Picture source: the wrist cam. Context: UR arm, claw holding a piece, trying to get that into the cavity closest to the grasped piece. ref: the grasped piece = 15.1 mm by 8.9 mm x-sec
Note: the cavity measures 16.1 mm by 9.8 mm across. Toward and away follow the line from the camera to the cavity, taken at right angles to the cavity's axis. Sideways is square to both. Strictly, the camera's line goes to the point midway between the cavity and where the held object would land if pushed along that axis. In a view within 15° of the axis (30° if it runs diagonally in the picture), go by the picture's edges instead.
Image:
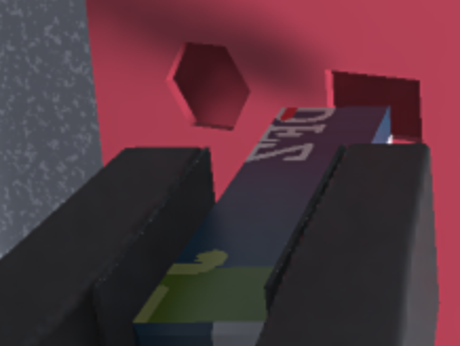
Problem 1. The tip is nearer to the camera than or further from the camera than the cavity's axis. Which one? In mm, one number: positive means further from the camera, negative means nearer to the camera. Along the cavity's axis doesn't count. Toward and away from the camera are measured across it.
0
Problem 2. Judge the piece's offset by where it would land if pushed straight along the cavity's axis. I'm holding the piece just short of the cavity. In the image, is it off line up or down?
down
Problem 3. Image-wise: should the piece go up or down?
Up
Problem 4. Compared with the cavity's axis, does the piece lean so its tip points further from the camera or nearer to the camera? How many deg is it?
Further, 16°
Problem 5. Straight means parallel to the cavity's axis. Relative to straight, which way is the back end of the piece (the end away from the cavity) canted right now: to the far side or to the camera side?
Camera side
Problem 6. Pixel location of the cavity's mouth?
(373, 106)
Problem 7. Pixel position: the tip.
(339, 134)
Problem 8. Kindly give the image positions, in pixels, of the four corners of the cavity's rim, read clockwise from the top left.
(325, 69), (419, 80), (422, 142), (329, 131)
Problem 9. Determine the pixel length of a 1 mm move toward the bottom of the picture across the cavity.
6.7
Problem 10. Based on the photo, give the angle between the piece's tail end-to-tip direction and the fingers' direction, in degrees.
0°
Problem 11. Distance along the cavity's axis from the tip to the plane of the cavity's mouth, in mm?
10 mm
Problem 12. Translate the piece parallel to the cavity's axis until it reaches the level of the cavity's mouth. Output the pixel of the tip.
(374, 112)
